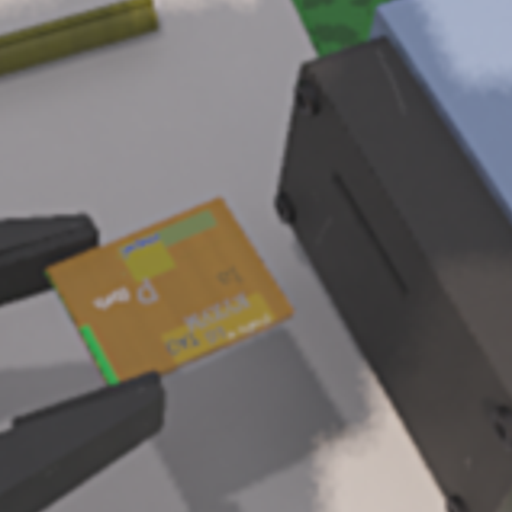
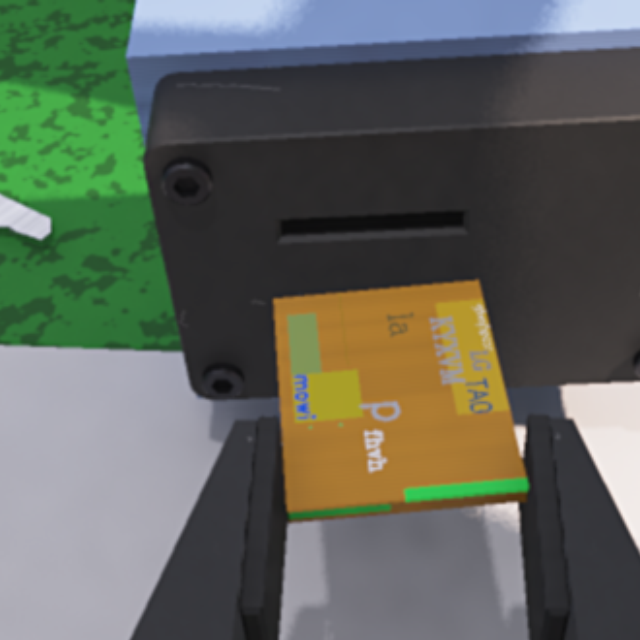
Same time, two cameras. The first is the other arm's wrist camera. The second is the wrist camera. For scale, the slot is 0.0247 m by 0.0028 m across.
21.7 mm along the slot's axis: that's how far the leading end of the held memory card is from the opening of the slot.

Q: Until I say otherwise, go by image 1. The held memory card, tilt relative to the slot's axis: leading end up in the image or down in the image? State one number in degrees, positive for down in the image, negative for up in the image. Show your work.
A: Leading end at [257, 255]
30 mm back along its center line: [90, 327]
If it were straight, that would be at [85, 319]
The difference has a component of 9.9 px down in the image
At about 6.39 px/mm, that's 9.9 / 6.39 = 1.5 mm
Its rear end leans asin(1.5 / 30) = 3° that way, so its leading end points up in the image
=> -3
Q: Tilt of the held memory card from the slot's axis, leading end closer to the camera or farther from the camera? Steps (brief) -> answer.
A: If it were straight, the held memory card would be seen about 74° from end-on
It's seen about 71° from end-on
Its rear end leans 74 - 71 = 3° closer to the camera, so its leading end points farther from the camera
=> farther
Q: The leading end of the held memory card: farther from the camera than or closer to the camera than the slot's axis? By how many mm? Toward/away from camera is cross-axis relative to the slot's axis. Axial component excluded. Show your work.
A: Image 1: leading end at [257, 255], slot at [368, 233]
Image 2: leading end at [376, 295], slot at [372, 226]
Let g be the gap along the axis, d the offset away from image 1's camera, and s the offset downward in image 1
s ≈ -3.1 mm
In image 1 it looks 18.0 mm out along the axis: 0.94 g + 0.35 d = 18.0
In image 2 it looks 7.9 mm out along the axis: 0.62 g + 0.7 d + 0.34 s = 7.9
Solving: g = 21.5 mm, d = -6.2 mm
=> 6.2 mm closer
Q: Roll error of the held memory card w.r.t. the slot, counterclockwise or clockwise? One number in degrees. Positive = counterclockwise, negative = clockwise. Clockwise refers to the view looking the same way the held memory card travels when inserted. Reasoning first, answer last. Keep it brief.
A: Across its leading end, its midline runs from [221, 198] to [294, 314]
Matched to the slot, that would run from [221, 198] to [294, 314]
So it's rolled about 0°
=> 0
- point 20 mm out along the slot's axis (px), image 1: [262, 273]
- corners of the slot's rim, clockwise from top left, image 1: [335, 172], [405, 288], [402, 296], [333, 180]
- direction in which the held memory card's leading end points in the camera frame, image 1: [0.89, -0.35, 0.29]
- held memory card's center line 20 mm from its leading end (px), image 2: [394, 419]
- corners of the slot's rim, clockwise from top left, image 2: [279, 223], [464, 214], [463, 230], [281, 239]
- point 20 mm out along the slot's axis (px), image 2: [377, 330]
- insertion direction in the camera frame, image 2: [0.00, -0.77, 0.63]
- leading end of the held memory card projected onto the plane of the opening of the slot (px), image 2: [370, 182]
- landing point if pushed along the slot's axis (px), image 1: [374, 211]
